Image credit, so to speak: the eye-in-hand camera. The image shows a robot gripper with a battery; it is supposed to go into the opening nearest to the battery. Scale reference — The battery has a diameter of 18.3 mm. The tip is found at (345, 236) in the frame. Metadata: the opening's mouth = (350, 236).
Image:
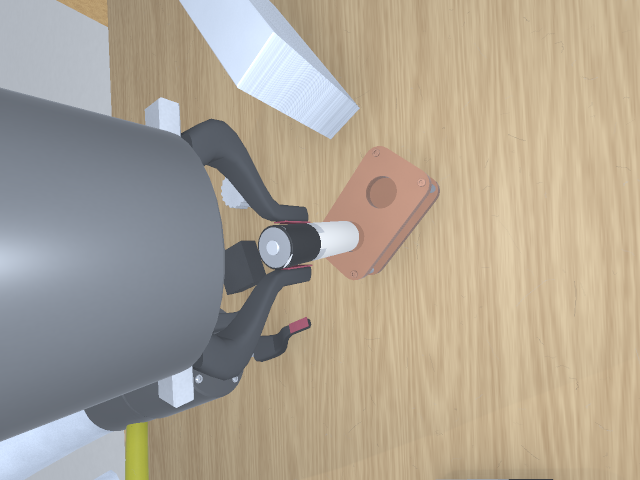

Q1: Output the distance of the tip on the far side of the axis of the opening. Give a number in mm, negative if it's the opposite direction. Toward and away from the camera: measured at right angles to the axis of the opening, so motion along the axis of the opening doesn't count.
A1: -2.4
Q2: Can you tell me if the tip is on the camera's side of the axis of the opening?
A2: yes
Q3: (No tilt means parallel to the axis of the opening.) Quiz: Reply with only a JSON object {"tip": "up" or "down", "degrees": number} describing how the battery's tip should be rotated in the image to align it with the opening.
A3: {"tip": "down", "degrees": 4}
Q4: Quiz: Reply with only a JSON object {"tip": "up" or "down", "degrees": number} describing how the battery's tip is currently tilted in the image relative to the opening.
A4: {"tip": "up", "degrees": 4}
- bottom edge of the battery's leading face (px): (346, 251)
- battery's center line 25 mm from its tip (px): (323, 239)
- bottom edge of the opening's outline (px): (350, 251)
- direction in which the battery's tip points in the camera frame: [0.52, -0.08, 0.85]
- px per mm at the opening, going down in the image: 1.6
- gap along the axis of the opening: 11.6 mm
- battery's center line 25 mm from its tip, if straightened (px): (323, 236)
